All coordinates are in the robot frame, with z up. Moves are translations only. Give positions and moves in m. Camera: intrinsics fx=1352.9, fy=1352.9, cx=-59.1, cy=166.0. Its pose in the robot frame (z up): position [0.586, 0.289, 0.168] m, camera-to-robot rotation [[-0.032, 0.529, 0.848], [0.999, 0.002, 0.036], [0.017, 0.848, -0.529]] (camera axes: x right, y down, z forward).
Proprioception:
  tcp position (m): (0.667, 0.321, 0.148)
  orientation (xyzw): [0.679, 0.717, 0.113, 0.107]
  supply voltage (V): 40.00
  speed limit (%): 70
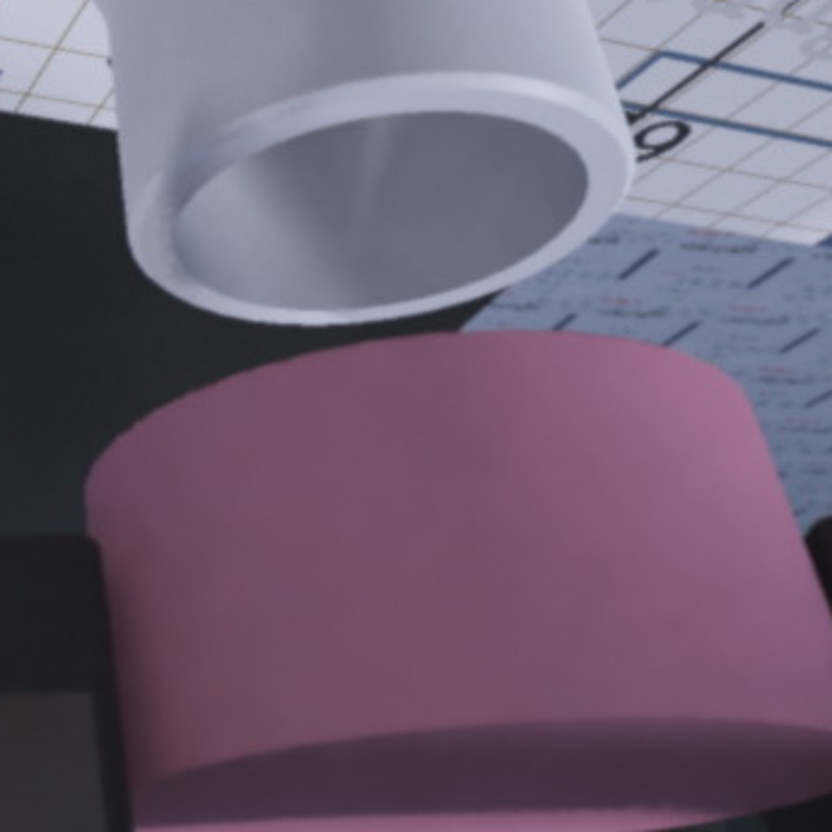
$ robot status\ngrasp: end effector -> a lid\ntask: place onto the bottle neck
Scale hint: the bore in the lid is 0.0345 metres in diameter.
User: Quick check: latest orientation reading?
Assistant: [0.679, 0.717, 0.113, 0.107]
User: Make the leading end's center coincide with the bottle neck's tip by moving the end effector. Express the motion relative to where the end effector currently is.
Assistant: (0.001, 0.002, -0.018)
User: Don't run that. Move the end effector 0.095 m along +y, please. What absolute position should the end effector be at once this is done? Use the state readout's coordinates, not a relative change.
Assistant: (0.667, 0.416, 0.148)
